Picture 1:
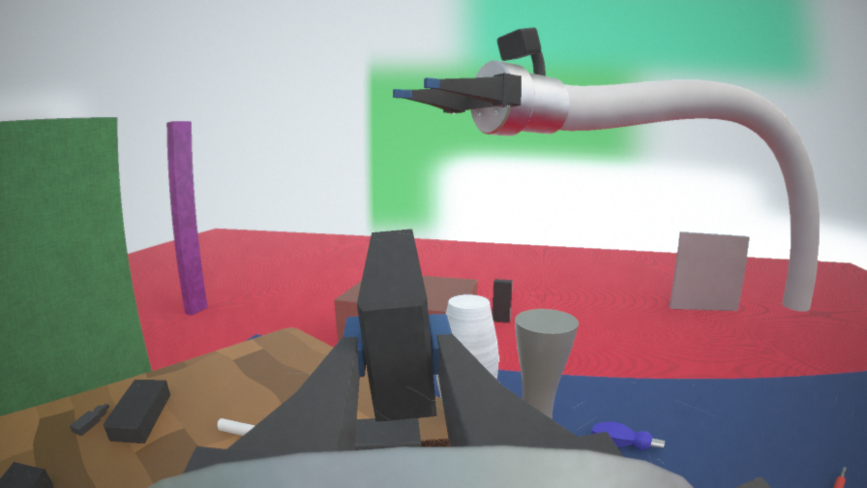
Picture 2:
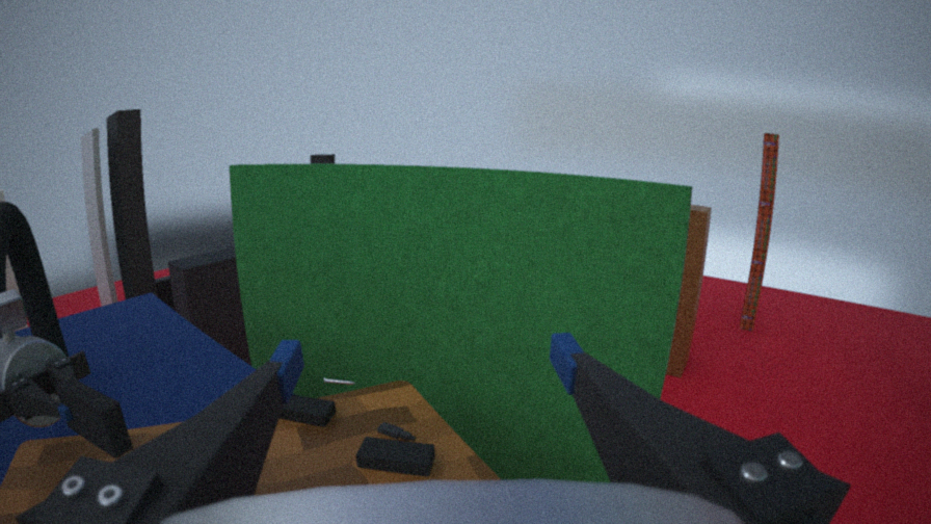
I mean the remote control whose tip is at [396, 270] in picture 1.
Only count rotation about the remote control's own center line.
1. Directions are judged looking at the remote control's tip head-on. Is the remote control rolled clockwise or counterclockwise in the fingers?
clockwise

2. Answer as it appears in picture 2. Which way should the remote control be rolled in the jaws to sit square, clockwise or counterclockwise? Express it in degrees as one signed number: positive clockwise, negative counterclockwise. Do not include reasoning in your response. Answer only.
-4

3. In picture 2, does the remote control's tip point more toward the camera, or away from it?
toward

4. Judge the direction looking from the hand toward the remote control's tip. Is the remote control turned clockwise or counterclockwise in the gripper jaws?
counterclockwise
